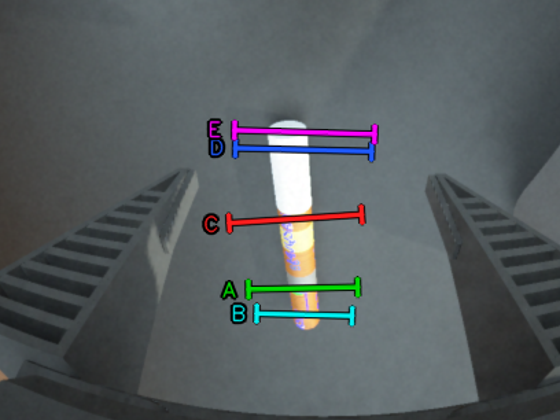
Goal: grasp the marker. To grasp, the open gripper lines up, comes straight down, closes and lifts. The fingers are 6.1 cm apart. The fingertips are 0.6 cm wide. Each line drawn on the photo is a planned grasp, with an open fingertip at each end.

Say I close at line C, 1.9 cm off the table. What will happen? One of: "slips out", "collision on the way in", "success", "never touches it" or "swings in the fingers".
never touches it
